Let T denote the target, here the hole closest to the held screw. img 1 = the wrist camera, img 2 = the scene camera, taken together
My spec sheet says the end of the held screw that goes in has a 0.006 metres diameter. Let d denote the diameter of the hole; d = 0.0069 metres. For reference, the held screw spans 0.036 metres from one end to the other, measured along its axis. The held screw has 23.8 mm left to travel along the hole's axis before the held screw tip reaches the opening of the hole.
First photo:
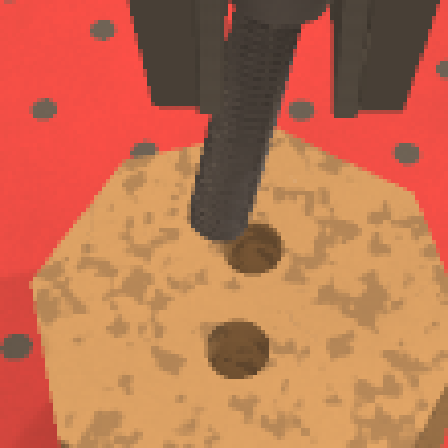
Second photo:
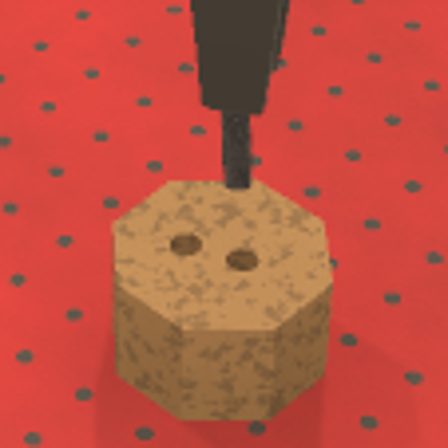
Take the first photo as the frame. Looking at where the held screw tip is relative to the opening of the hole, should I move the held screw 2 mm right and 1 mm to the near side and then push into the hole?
No. Swing the held screw's top 9° left and 6° to the near side, pivoting on its tip. Then make that move, and push it straight in.
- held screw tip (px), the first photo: (218, 218)
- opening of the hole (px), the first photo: (237, 349)
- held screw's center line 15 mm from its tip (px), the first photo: (243, 114)
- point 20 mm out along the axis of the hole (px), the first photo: (238, 252)
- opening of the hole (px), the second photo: (242, 260)
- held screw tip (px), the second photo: (238, 183)
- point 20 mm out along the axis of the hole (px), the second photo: (246, 191)
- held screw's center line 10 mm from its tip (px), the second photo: (236, 142)
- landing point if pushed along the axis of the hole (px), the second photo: (234, 265)
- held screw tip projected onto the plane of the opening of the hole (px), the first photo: (219, 337)
